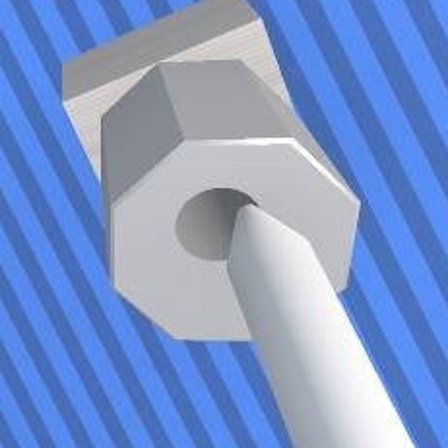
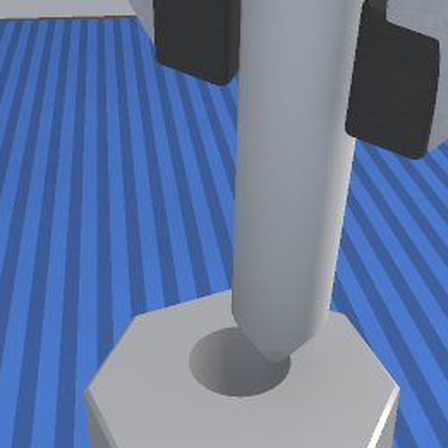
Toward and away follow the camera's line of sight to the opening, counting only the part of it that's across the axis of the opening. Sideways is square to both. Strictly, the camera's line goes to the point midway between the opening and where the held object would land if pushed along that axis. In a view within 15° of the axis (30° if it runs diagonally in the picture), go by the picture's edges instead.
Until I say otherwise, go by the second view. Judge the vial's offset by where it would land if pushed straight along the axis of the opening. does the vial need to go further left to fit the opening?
yes
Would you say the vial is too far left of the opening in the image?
No
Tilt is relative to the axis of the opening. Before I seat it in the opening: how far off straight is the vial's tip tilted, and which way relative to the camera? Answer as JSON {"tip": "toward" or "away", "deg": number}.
{"tip": "away", "deg": 15}
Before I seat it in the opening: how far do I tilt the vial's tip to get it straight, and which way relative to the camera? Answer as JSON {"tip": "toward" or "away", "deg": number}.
{"tip": "toward", "deg": 15}
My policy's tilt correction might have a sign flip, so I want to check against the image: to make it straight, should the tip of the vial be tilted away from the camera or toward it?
The tip should be tilted toward the camera.
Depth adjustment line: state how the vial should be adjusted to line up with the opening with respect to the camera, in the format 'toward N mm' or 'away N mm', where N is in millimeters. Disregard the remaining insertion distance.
toward 1.2 mm
